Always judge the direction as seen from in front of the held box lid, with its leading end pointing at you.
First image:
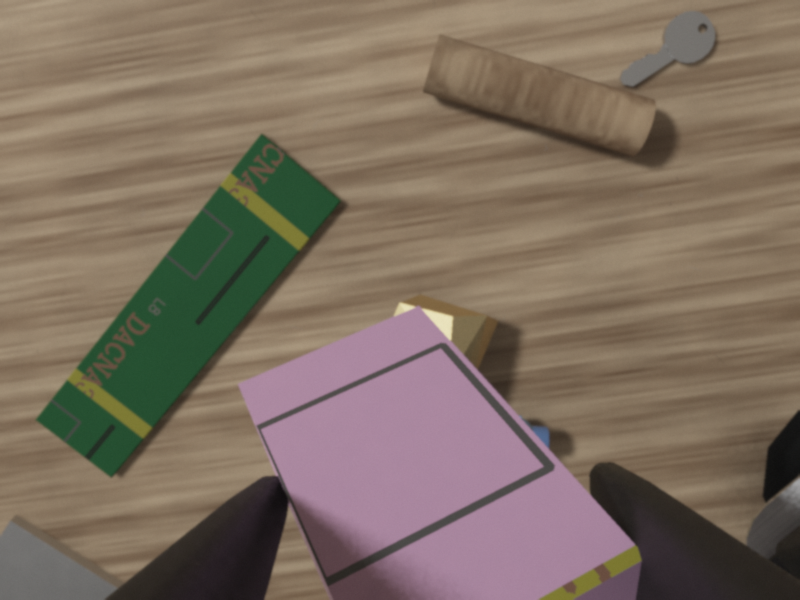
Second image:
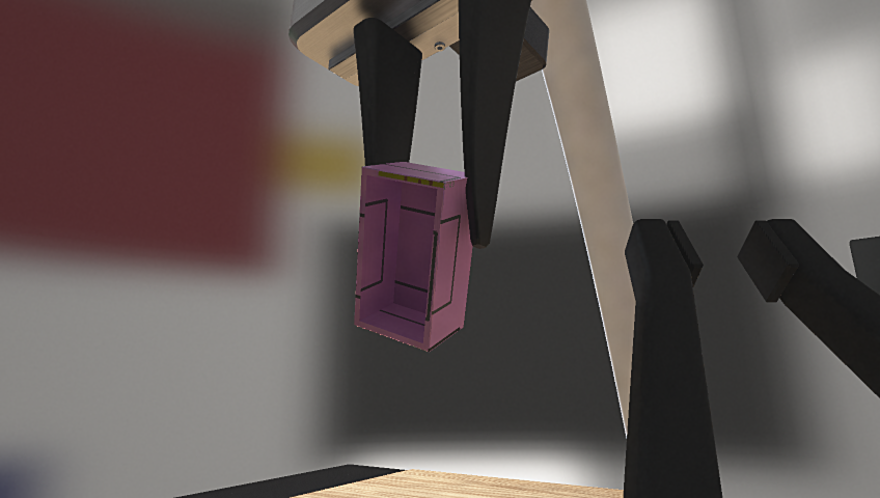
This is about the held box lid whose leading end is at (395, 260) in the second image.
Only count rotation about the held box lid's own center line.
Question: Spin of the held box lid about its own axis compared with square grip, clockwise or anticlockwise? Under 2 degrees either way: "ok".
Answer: Clockwise
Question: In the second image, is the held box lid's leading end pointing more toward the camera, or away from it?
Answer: Toward
